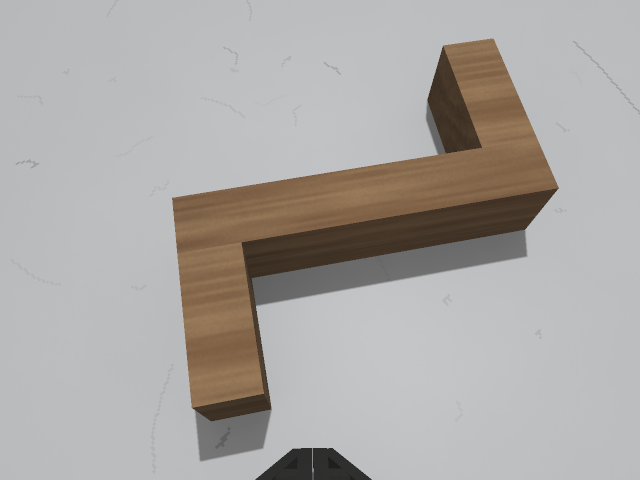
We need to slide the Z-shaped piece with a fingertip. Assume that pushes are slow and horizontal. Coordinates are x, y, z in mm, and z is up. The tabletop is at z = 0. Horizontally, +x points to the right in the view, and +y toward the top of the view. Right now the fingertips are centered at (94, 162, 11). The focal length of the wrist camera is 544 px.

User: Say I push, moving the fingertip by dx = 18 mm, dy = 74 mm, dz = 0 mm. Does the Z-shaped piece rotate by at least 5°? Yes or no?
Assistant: No
